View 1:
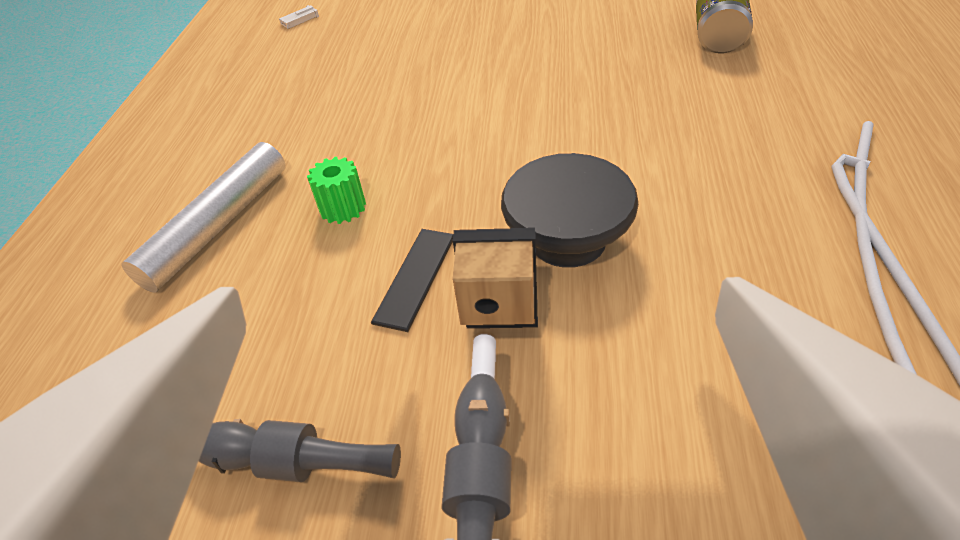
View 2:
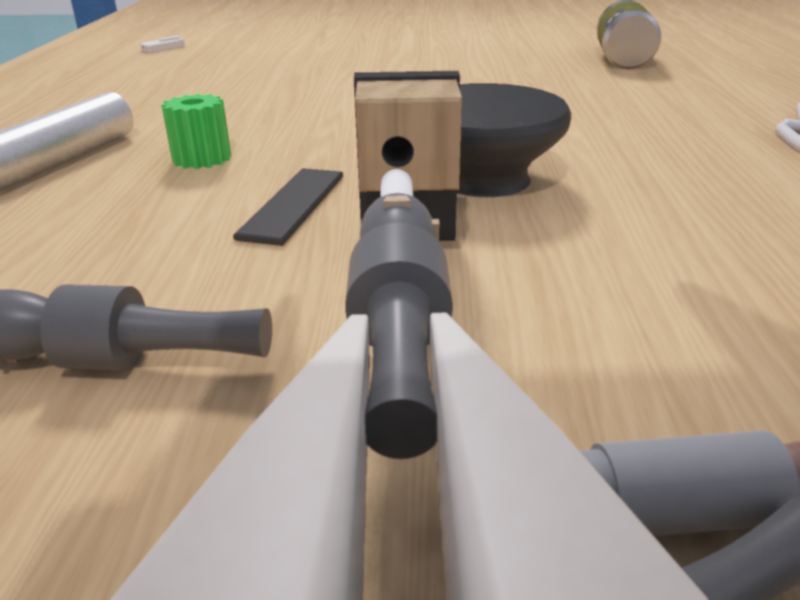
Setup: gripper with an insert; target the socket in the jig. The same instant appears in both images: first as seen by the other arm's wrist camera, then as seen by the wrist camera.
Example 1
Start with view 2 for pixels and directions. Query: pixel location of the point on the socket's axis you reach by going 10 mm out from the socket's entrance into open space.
(398, 165)
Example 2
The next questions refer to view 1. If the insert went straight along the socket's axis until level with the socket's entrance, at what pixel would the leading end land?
(486, 313)
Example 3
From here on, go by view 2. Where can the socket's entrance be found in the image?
(397, 151)
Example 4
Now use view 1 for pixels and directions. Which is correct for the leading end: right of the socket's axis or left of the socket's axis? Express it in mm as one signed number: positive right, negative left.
-0.1
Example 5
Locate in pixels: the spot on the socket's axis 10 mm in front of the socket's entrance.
(485, 329)
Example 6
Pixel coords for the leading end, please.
(484, 340)
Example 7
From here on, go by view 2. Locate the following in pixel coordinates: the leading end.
(396, 183)
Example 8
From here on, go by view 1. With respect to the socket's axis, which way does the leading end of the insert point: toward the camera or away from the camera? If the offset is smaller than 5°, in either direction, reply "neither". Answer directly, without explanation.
neither
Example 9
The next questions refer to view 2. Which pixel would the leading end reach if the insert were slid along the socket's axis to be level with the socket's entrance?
(396, 166)
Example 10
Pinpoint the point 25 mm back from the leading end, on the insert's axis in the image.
(397, 227)
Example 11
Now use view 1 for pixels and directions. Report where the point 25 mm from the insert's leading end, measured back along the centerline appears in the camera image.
(481, 405)
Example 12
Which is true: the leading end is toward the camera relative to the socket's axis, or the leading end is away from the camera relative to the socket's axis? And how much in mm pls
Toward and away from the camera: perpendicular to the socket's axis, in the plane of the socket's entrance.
3.9 mm away
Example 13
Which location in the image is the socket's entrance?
(486, 306)
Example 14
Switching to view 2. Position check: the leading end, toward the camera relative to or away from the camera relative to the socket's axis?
away
